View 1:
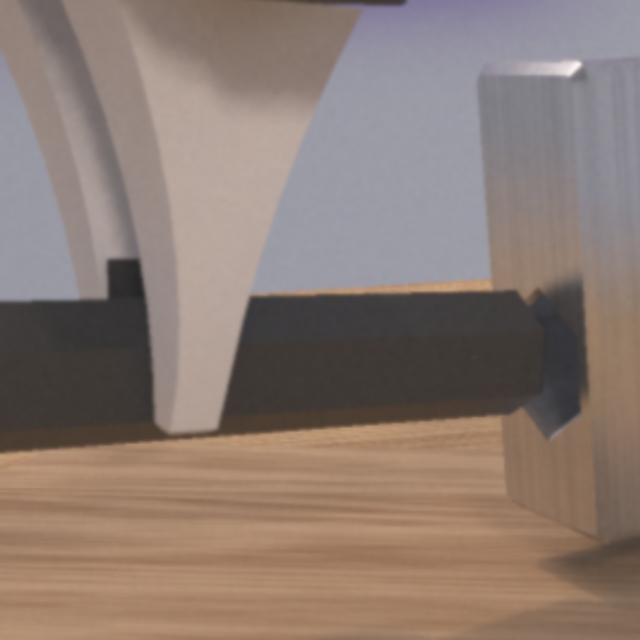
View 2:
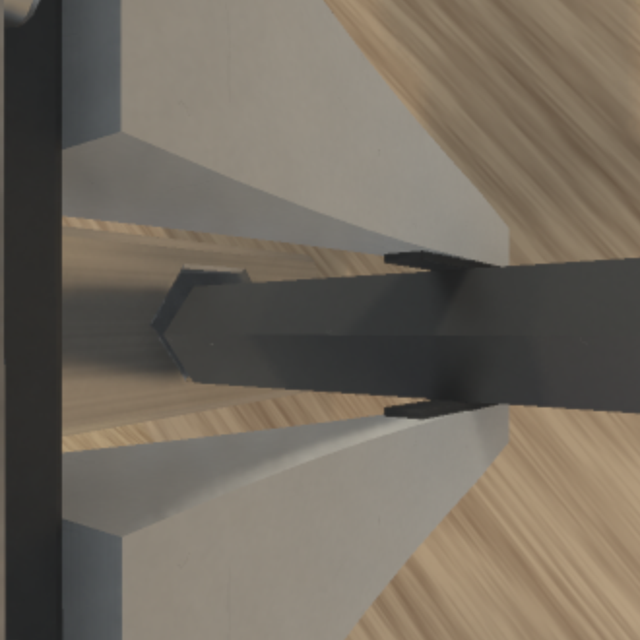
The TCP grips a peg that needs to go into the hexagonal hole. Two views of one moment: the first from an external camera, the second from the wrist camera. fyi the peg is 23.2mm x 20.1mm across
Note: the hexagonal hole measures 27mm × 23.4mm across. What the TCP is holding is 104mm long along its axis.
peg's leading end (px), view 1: (519, 352)
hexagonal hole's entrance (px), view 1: (543, 365)
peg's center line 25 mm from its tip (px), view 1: (396, 358)
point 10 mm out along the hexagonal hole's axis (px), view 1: (495, 373)
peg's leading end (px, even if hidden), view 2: (218, 334)
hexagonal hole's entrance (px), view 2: (217, 322)
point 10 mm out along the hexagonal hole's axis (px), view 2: (250, 324)
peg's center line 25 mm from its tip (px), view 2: (295, 334)
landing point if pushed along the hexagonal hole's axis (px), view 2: (207, 334)
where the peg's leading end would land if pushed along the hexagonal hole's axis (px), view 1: (535, 349)
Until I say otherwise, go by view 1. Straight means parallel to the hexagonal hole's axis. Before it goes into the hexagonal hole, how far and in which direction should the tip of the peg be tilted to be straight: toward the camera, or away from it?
3° toward the camera
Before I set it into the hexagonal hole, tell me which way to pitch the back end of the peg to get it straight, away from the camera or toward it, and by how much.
Away from the camera by 3°
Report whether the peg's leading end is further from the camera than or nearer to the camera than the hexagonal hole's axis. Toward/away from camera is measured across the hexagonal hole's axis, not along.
further
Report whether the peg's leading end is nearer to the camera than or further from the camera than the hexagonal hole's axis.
further
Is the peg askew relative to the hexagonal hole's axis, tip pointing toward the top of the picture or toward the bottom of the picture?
down
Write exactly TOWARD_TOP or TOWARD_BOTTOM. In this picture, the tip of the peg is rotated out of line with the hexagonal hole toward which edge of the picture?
TOWARD_BOTTOM
